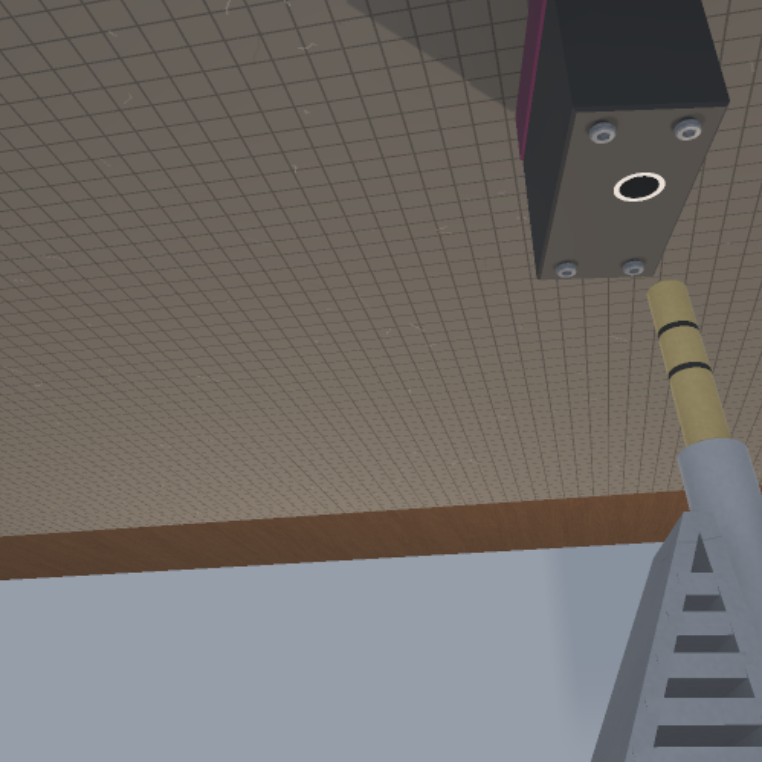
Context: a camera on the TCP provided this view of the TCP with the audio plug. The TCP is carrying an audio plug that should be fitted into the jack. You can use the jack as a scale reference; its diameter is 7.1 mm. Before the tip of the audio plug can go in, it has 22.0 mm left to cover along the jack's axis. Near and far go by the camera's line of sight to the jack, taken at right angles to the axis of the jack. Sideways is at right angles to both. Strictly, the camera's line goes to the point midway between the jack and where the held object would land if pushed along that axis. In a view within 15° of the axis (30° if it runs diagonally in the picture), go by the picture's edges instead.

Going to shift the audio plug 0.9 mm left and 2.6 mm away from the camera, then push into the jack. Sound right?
No. Swing the audio plug's rear end 3° left and 9° away from the camera, pivoting on its tip. Then make that move, and guide it straight in.
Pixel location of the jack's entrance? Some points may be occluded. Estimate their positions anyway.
(639,187)
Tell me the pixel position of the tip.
(665,287)
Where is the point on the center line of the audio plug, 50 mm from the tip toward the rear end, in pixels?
(752,599)
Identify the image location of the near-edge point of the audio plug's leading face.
(663,279)
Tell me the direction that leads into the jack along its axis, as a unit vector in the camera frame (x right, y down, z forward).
[-0.01, -0.85, 0.53]
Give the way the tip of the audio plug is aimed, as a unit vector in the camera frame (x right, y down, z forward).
[-0.01, -0.75, 0.66]
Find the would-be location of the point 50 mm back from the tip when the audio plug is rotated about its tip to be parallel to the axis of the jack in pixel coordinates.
(732,615)
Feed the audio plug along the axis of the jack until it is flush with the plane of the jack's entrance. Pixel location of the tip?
(642,178)
